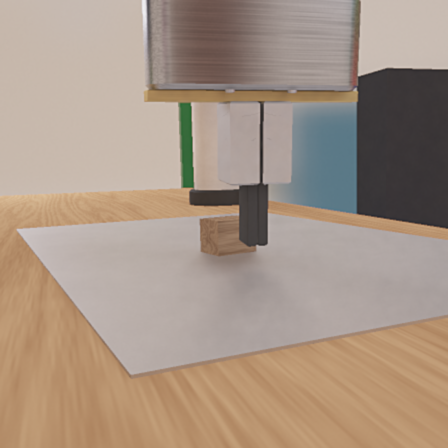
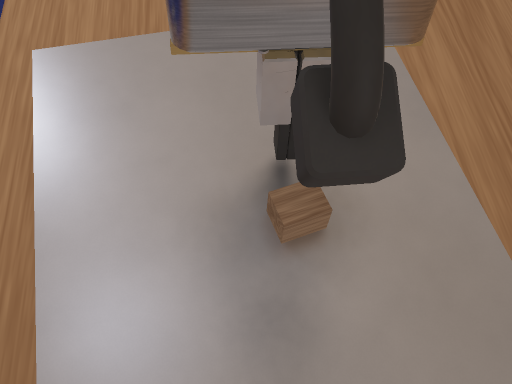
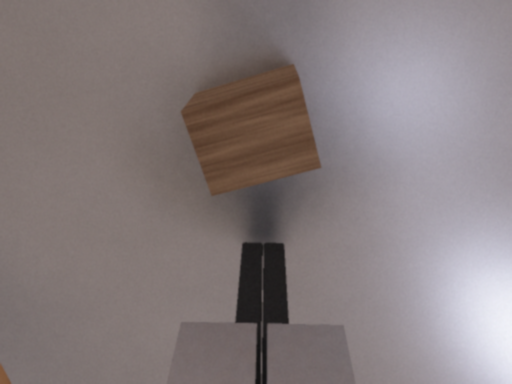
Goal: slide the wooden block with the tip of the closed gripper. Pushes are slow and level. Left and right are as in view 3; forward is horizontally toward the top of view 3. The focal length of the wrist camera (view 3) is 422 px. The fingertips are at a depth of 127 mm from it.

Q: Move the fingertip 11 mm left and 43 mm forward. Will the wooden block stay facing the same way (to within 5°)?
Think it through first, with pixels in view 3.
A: The push goes from [262, 262] to [220, 121].
In view 3, it goes mostly up.
The center of mass is at [254, 127].
The push's line passes left of the center of mass.
Pushing up, left of the center of mass, turns it clockwise.
Answer: No.

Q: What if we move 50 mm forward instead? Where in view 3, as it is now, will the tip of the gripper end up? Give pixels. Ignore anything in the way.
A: [264, 92]
